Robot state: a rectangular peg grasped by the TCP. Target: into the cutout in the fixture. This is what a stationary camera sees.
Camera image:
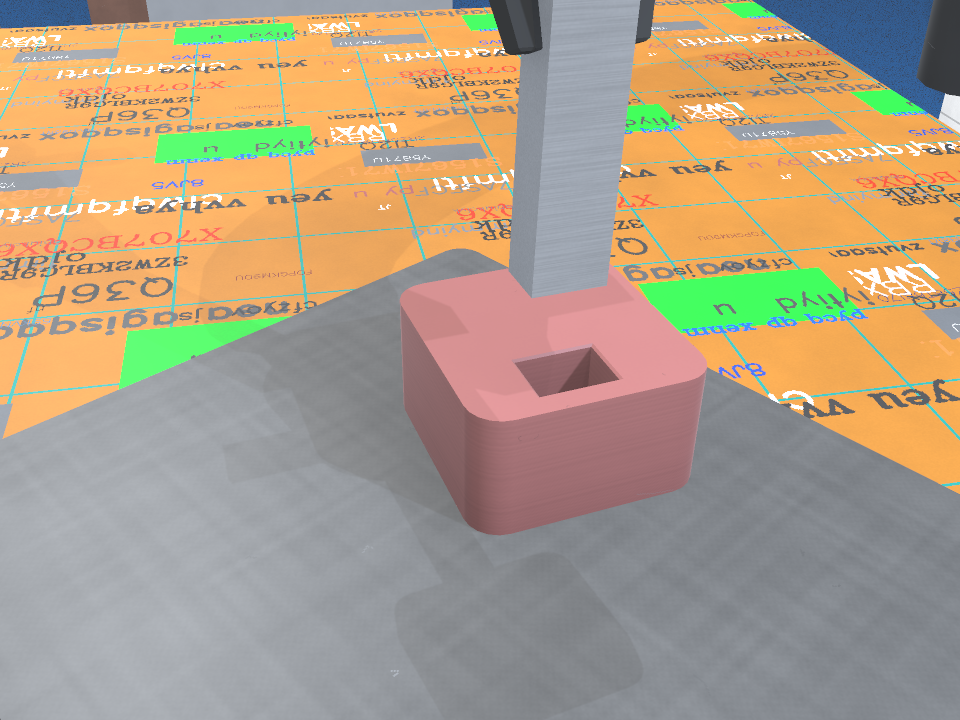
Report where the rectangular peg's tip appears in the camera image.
[557, 278]

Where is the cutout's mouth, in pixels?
[566, 369]

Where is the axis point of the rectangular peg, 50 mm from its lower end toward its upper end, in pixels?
[572, 100]

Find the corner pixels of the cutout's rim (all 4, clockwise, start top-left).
[514, 360], [591, 344], [620, 377], [539, 395]

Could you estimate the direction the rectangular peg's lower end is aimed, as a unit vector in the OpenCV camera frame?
[-0.04, 0.84, 0.55]

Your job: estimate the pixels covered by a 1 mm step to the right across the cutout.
3.4

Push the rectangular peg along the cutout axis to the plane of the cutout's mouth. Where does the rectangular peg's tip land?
[551, 377]

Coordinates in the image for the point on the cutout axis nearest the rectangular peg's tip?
[573, 271]

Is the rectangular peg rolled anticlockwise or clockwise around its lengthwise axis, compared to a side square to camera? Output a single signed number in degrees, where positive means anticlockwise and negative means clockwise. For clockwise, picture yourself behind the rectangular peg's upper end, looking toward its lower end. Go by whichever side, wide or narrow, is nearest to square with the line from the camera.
27

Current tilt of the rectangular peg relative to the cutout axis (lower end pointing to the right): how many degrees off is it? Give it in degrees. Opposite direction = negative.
-1

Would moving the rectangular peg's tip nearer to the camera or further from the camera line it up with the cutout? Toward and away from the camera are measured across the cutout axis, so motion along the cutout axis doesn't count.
further

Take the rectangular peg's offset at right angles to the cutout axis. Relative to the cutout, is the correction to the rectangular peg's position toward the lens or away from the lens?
Away from the lens

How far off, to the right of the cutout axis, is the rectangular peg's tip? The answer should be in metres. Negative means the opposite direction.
-0.0042

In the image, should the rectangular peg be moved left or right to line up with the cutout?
Right

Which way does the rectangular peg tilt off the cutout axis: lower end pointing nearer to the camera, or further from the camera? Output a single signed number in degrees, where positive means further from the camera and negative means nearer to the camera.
0

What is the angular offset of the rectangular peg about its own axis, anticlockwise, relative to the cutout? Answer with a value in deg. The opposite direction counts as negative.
1
